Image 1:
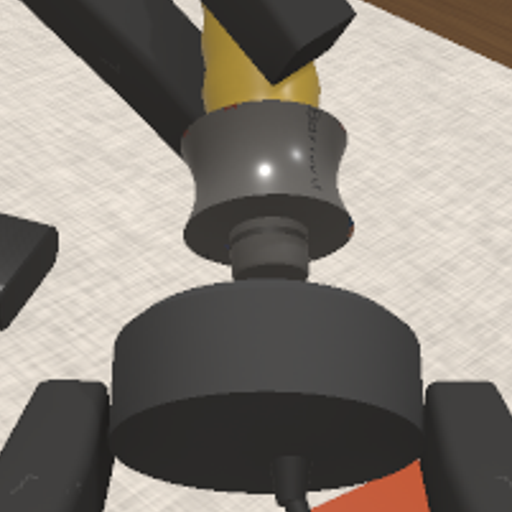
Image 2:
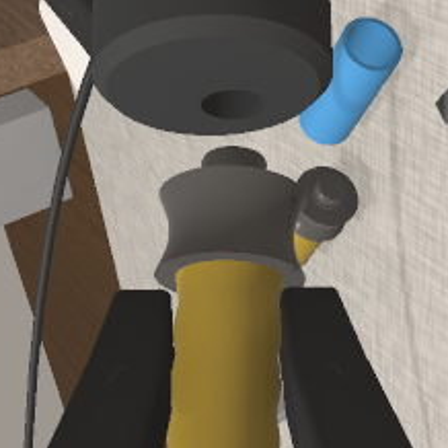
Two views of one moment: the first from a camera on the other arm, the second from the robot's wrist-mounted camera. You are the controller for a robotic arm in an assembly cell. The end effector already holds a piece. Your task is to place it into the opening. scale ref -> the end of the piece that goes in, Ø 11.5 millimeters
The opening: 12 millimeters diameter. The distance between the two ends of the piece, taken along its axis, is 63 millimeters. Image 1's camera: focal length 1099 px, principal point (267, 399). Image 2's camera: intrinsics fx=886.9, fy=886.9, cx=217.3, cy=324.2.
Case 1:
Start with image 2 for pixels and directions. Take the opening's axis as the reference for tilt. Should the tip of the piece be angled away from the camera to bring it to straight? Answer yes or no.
no
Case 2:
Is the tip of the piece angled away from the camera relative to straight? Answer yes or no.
yes
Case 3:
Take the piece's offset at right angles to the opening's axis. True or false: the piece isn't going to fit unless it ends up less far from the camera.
False
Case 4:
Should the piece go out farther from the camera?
Yes
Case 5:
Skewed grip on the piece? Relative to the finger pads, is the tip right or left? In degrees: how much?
3.0° right
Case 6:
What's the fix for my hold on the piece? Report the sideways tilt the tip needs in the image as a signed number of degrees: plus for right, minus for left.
-3.0°
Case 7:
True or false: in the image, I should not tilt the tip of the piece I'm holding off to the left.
False
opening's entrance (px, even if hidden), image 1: (290, 357)
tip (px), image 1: (271, 278)
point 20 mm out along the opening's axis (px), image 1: (289, 236)
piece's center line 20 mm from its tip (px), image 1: (264, 157)
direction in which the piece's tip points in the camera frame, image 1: [0.05, 0.96, -0.29]
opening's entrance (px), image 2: (233, 105)
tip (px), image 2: (234, 160)
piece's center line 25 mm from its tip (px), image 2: (229, 295)
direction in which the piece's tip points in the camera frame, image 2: [0.04, -0.96, 0.27]
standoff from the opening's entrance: 12.0 mm
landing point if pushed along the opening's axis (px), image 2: (232, 97)
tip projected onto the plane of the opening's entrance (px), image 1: (271, 353)
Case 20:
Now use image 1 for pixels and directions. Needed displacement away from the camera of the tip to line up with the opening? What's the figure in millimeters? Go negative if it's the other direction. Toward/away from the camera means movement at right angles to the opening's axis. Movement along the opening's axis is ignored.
1.4
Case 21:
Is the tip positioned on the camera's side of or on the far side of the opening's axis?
camera's side
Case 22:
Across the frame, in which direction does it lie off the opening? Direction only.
left
